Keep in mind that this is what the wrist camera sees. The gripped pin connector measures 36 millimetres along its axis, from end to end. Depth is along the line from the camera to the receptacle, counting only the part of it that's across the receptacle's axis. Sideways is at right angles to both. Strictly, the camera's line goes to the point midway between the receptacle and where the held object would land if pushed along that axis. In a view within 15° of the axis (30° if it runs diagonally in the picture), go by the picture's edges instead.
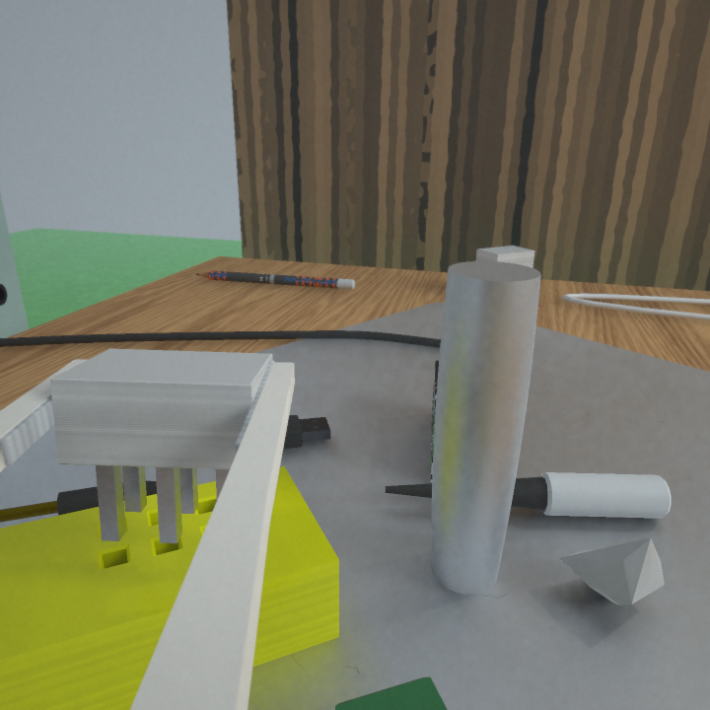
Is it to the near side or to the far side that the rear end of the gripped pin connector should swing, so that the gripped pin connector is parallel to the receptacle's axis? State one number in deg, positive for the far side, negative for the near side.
-7

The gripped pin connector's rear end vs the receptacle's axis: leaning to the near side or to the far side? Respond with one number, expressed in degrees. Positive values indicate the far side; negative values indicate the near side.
7

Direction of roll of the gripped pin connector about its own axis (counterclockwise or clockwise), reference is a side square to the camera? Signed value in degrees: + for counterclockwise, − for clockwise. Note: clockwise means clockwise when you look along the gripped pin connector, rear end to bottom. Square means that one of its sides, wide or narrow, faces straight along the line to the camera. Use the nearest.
-19

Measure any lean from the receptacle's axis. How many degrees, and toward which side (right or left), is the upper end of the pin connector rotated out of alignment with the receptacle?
4° to the right

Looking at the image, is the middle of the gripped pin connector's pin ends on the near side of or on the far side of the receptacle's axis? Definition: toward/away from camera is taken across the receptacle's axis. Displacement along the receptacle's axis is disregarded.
Near side

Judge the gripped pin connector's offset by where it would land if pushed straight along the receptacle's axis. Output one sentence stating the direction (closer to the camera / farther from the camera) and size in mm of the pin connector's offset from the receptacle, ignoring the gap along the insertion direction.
The pin connector is 19.2 mm closer to the camera.

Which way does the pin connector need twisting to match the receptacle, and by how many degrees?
Counterclockwise, 24°

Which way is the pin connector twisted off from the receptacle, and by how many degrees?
Clockwise, 24°
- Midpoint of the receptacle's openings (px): [163, 528]
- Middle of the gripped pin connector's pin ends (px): [180, 523]
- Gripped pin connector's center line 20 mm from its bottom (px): [176, 437]
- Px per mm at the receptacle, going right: 4.2
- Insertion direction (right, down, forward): [-0.01, 0.93, 0.36]
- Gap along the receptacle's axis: 14.6 mm
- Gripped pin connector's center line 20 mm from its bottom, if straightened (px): [170, 443]
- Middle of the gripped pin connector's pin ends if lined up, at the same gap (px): [157, 480]
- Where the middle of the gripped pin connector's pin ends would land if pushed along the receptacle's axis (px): [186, 576]
